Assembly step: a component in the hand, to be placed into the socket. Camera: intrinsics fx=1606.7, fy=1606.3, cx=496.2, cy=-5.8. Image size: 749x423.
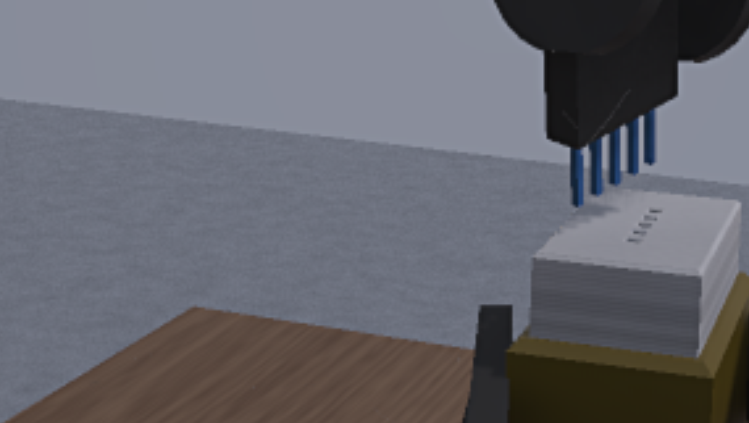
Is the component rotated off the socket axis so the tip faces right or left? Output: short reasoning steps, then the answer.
Tip at (614,183)
10 mm back along its center line: (613,78)
If it were straight, that would be at (619,70)
The difference has a component of 5.9 px left
At about 11.66 px/mm, that's 5.9 / 11.66 = 0.5 mm
Its rear end leans asin(0.5 / 10) = 3° that way, so its tip points right
So: right
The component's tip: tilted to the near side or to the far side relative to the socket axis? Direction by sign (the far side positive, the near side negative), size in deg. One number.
13
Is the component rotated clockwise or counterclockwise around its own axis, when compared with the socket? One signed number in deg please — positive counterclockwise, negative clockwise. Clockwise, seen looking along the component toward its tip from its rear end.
-27
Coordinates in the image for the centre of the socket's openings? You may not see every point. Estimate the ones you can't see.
(644,224)
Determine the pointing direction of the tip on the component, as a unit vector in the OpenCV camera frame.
[0.04, 0.94, 0.35]
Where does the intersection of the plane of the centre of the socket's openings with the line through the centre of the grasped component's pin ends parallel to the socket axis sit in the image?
(613,223)
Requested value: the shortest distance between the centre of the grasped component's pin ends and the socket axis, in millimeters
2.7
